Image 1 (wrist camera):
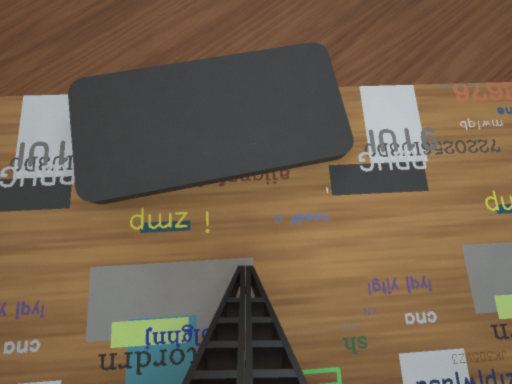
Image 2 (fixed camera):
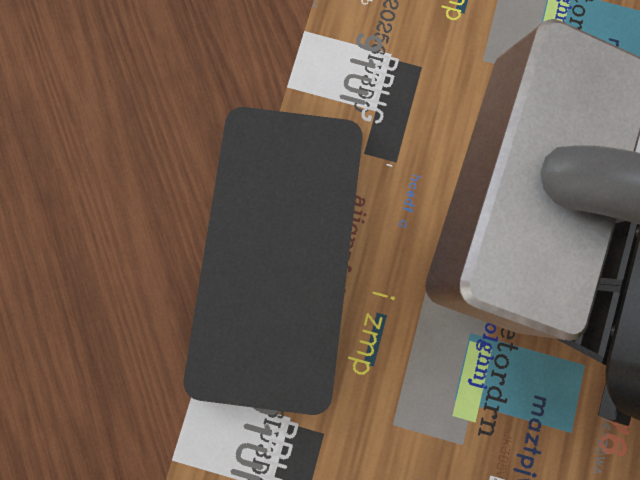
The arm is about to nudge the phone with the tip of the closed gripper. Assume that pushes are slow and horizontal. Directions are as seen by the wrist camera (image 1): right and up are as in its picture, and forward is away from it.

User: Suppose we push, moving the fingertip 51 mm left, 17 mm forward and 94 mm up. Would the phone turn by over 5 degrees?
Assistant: Yes.

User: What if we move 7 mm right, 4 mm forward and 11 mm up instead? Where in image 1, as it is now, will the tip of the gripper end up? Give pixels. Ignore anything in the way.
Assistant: (260, 246)

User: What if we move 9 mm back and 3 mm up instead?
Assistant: (244, 272)
